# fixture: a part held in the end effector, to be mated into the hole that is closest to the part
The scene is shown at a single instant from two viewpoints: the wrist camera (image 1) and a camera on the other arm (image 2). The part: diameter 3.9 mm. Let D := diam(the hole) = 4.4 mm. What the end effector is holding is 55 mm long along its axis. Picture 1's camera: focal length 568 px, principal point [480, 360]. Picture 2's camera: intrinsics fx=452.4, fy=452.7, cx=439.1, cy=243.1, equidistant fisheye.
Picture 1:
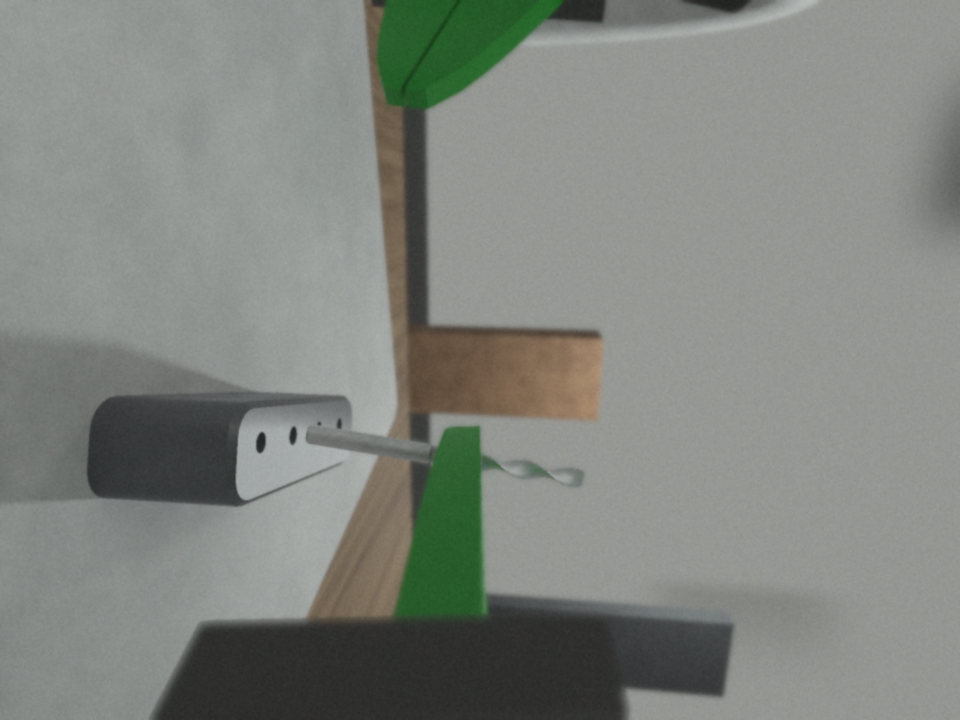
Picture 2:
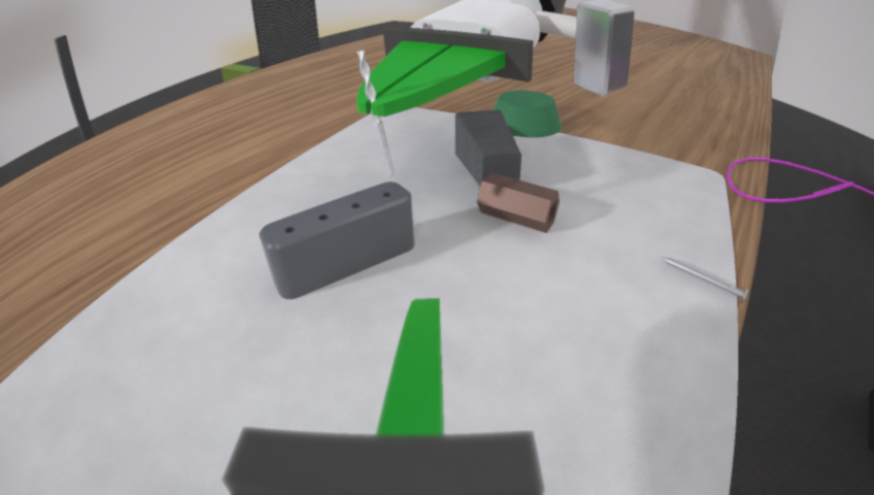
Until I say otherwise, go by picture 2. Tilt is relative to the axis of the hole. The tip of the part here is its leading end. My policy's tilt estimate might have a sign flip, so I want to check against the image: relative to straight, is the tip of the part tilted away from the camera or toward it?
The tip is tilted toward the camera.
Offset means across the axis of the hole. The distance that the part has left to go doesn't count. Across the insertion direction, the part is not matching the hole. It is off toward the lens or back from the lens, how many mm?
Toward the lens, 1.5 mm.
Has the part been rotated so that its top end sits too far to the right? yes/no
no
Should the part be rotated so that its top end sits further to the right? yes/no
yes
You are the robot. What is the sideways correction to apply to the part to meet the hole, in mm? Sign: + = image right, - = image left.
-2.5 mm
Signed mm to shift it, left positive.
2.5 mm
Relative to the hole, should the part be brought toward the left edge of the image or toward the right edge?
It should be brought toward the left edge.
